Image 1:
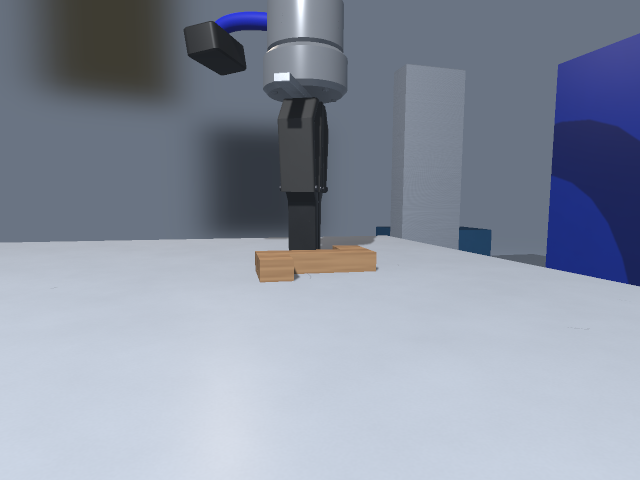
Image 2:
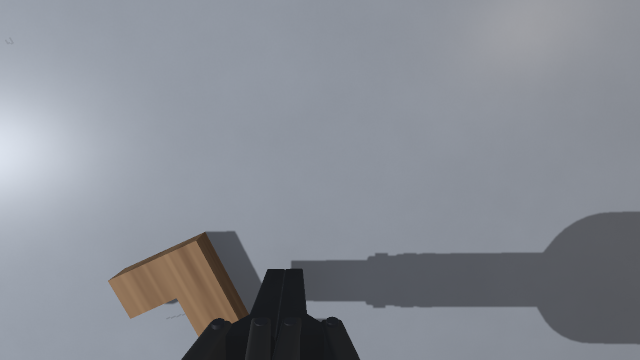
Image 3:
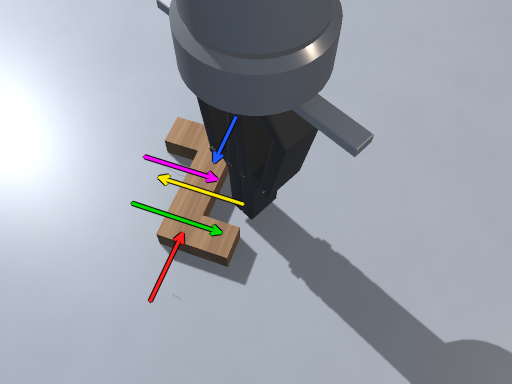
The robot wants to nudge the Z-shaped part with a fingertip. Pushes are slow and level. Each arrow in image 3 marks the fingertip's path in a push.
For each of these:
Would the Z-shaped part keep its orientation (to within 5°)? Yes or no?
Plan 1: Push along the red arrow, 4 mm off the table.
Yes
